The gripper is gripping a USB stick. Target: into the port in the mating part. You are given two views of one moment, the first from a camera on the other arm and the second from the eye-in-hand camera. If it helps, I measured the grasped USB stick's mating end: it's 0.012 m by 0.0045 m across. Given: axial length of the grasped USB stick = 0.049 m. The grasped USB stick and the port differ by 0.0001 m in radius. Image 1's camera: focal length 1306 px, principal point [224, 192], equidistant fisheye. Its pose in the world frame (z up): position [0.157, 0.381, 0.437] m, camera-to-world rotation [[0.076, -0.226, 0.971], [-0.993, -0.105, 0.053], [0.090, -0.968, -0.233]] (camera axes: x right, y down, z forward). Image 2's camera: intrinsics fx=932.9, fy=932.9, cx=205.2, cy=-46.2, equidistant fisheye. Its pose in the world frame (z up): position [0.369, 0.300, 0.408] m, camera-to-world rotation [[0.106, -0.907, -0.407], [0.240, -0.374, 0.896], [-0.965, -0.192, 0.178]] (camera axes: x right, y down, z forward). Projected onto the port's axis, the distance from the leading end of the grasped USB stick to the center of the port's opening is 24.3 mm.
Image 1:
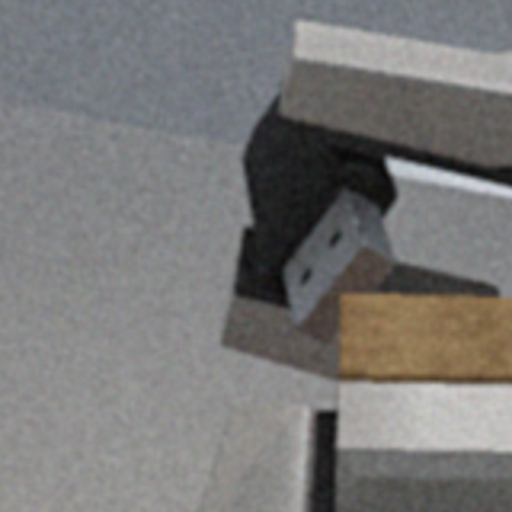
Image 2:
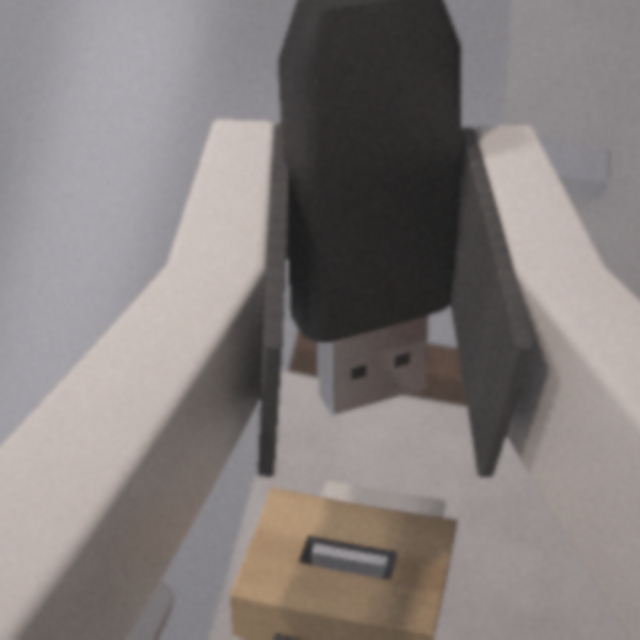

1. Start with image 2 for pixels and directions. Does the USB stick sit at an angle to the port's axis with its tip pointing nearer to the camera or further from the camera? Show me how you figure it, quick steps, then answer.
Tip at [372, 392]
30 mm back along its center line: [373, 167]
If it were straight, that would be at [388, 192]
The difference has a component of 27.5 px further from the camera
At about 5.78 px/mm, that's 27.5 / 5.78 = 4.8 mm
Its back end leans asin(4.8 / 30) = 9° that way, so its tip points nearer to the camera
=> nearer

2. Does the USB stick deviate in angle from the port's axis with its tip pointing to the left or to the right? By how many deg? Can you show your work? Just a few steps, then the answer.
Tip at [372, 392]
30 mm back along its center line: [373, 167]
If it were straight, that would be at [388, 192]
The difference has a component of 17.3 px to the left
At about 9.89 px/mm, that's 17.3 / 9.89 = 1.7 mm
Its back end leans asin(1.7 / 30) = 3° that way, so its tip points to the right
=> right, 3°

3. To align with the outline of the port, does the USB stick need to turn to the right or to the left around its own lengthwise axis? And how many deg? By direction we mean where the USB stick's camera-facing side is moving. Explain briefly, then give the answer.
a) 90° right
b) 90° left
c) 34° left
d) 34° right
Across its tip, its midline runs from [324, 406] to [418, 379]
Matched to the port, that would run from [322, 387] to [423, 397]
So it's rolled about 34° to the right
=> c

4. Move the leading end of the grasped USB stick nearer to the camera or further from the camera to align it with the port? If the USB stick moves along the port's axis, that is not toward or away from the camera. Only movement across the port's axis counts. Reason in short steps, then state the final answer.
Image 2: tip at [372, 392], port at [348, 557]
Image 1: tip at [345, 295], port at [445, 430]
Let g be the gap along the axis, d the offset away from image 2's camera, and s the offset to the right in image 2
s ≈ 0.8 mm
In image 2 it looks 19.9 mm out along the axis: 0.52 g + 0.86 d = 19.9
In image 1 it looks -8.5 mm across the axis (right is positive): -0.96 d - 0.29 s = -8.5
Solving: g = 24.0 mm, d = 8.6 mm
=> nearer

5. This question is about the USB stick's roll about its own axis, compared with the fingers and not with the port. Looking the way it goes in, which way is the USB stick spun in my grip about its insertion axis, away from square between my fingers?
Counterclockwise

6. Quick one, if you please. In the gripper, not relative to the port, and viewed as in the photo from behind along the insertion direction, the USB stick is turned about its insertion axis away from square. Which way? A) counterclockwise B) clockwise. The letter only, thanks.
A

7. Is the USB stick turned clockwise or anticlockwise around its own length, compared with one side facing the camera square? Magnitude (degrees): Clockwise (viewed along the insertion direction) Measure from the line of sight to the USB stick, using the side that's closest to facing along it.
anticlockwise, 24°
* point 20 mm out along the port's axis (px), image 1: [433, 320]
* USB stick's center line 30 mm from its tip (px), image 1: [310, 167]
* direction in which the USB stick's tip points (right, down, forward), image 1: [0.06, 0.45, -0.89]
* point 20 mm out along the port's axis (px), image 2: [358, 470]
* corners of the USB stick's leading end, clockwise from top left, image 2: [317, 395], [410, 369], [426, 389], [331, 417]
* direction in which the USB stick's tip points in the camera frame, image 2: [0.08, 0.97, 0.21]
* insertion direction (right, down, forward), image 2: [0.05, 0.93, 0.37]
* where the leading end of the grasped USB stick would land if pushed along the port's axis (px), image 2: [360, 505]
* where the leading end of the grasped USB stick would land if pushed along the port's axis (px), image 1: [344, 424]

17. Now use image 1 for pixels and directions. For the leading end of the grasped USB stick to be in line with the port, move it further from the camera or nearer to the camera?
further

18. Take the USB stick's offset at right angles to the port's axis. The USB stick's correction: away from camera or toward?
Away from the camera.
